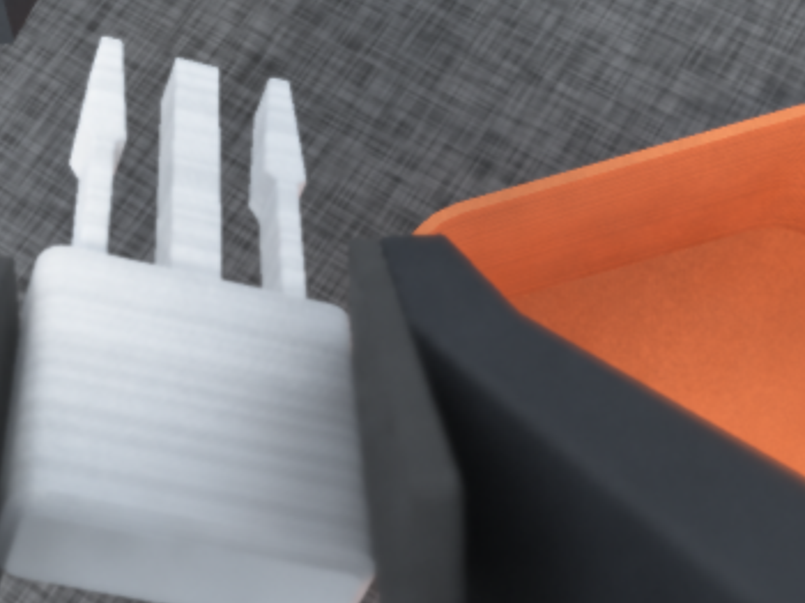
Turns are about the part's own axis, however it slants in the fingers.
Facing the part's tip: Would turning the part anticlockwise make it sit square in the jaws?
no
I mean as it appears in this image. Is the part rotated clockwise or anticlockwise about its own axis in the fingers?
clockwise
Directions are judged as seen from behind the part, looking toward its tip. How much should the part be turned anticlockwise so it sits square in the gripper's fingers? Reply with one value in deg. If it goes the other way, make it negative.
+20.0
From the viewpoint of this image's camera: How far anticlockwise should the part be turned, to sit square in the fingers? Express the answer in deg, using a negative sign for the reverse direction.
+20.0
